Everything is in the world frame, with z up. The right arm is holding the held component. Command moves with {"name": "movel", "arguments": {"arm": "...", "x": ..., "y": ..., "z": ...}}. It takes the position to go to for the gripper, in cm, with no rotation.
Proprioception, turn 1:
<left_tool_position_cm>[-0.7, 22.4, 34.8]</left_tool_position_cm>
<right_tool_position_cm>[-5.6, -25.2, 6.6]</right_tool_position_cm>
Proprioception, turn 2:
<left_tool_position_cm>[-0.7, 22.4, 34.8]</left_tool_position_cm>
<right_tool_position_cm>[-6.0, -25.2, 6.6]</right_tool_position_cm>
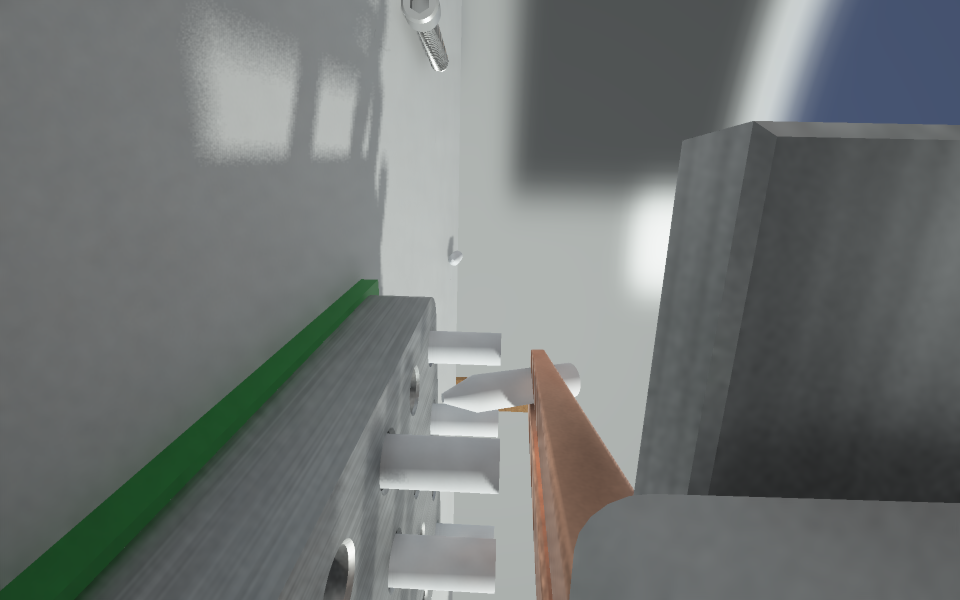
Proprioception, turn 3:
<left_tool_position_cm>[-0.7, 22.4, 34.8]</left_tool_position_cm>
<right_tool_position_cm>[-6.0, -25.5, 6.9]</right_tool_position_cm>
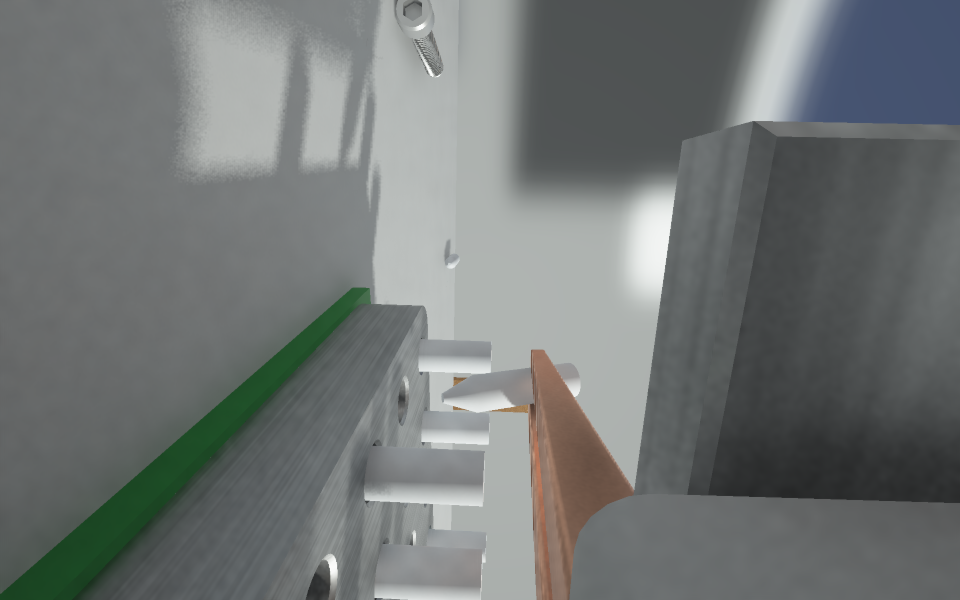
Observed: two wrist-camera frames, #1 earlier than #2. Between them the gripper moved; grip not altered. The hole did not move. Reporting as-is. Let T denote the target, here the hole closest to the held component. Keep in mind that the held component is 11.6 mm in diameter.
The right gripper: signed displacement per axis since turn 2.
[0.0, -0.3, 0.3]
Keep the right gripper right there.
{"name": "movel", "arguments": {"arm": "right", "x": -6.0, "y": -25.5, "z": 6.9}}
